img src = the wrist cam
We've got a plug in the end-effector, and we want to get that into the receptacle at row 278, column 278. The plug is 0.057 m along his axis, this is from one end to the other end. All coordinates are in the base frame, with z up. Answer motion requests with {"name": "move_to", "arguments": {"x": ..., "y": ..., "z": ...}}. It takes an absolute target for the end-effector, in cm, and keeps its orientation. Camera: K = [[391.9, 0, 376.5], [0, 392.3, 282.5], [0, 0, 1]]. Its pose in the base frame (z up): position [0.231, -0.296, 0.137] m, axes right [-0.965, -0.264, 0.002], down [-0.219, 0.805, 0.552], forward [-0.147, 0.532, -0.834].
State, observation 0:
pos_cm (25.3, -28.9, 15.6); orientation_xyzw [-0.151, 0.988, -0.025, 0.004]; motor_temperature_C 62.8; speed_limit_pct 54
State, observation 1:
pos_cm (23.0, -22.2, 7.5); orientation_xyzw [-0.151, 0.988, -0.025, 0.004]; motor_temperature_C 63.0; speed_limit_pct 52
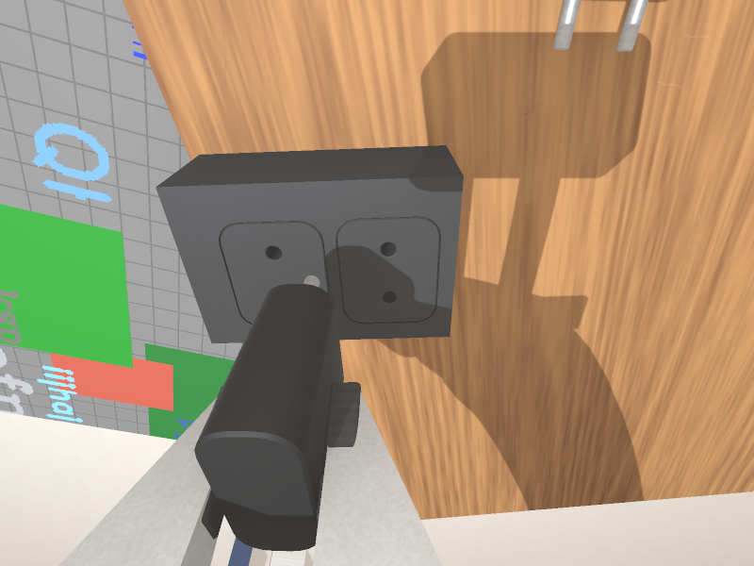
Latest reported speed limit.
52%
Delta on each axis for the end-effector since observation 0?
(-2.3, 6.7, -8.1)
